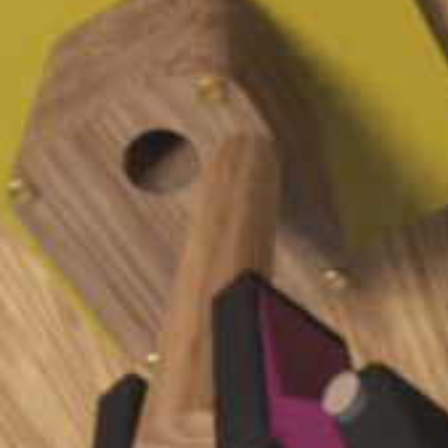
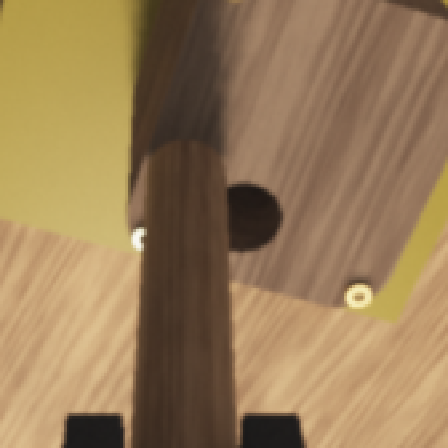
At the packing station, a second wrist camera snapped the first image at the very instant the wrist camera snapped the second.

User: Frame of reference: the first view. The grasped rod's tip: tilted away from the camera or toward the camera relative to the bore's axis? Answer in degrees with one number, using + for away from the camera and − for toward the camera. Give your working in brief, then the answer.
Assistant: If it were straight, the grasped rod would be seen about 31° from end-on
It's seen about 23° from end-on
Its back end leans 31 - 23 = 8° toward the camera, so its tip points away from the camera
Answer: 8
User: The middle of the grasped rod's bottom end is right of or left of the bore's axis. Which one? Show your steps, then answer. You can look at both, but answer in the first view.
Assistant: Tip at (242,167), bore at (161,162)
Gap along the axis ≈ 3.5 mm
Pushed straight in, it lands at (241,159)
Its miss has a component of 80.6 px right
Scale that way ≈ 4.67 px/mm
Offset = 80.6 / 4.67 = 17.3 mm
Answer: right
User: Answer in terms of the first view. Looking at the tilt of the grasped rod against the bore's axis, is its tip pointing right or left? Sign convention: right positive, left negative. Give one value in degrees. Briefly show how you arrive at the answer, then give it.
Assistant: Tip at (242,167)
50 mm back along its center line: (224,285)
If it were straight, that would be at (256,322)
The difference has a component of 31.9 px left
At about 6.05 px/mm, that's 31.9 / 6.05 = 5.3 mm
Its back end leans asin(5.3 / 50) = 6° that way, so its tip points right
Answer: 6
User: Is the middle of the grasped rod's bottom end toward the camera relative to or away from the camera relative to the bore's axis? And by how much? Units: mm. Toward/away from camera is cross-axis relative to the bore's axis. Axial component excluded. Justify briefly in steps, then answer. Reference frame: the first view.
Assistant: The first view: tip at (242,167), bore at (161,162)
The second view: tip at (185,172), bore at (242,218)
Let g be the gap along the axis, d the offset away from the first view's camera, and s the offset to the right in the first view
s ≈ 17.3 mm
In the first view it looks 0.2 mm out along the axis: 0.51 g + 0.86 d - 0.07 s = 0.2
In the second view it looks -10.9 mm out along the axis: 0.48 g - 0.47 d - 0.74 s = -10.9
Solving: g = 3.5 mm, d = -0.4 mm
Answer: toward, 0.4 mm
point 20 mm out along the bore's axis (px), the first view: (158,214)
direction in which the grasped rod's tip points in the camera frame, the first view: [0.11, -0.32, 0.94]
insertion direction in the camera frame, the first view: [0.00, -0.45, 0.89]
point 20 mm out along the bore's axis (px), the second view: (250,268)
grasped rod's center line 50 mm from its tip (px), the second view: (184,354)
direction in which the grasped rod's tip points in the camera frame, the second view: [0.03, -0.60, 0.80]
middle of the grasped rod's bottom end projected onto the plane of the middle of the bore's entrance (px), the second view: (185,165)
